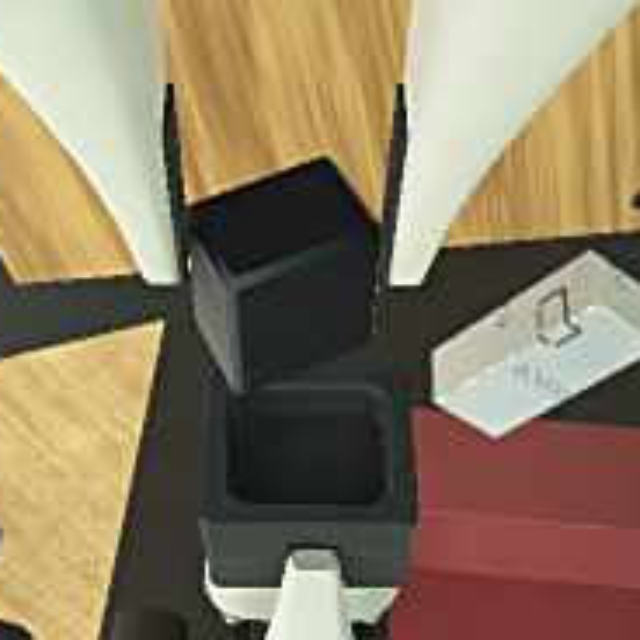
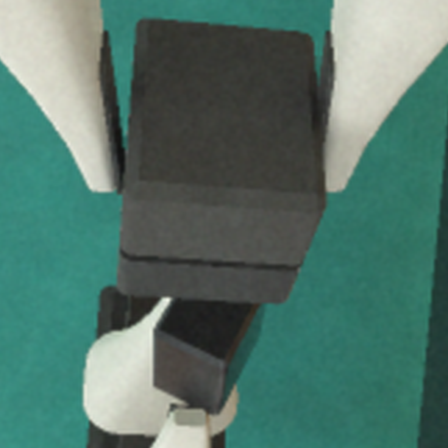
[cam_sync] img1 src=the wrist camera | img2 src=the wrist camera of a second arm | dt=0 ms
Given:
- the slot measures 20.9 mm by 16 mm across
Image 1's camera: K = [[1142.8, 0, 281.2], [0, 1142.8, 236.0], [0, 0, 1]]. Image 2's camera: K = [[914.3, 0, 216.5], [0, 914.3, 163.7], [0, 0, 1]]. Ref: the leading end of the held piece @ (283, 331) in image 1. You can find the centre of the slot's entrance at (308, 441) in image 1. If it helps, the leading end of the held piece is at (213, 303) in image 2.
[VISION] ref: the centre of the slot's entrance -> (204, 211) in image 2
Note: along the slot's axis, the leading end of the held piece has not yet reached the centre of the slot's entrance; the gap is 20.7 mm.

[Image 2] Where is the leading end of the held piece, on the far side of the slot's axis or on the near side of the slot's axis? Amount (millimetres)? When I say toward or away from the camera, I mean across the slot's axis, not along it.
2 mm to the near side
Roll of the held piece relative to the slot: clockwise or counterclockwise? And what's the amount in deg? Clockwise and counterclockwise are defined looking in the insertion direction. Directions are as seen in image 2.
26° counterclockwise
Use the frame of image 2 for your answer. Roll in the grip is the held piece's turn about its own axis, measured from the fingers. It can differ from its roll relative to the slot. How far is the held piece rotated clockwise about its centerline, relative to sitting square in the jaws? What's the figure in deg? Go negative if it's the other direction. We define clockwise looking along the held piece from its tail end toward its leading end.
-26
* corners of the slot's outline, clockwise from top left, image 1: (230, 386), (386, 387), (392, 500), (225, 499)
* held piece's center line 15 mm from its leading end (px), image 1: (282, 250)
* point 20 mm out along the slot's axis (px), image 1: (312, 364)
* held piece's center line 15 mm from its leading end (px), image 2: (208, 345)
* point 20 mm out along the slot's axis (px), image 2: (189, 280)
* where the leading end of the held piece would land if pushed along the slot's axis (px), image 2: (232, 233)
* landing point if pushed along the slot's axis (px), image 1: (283, 414)
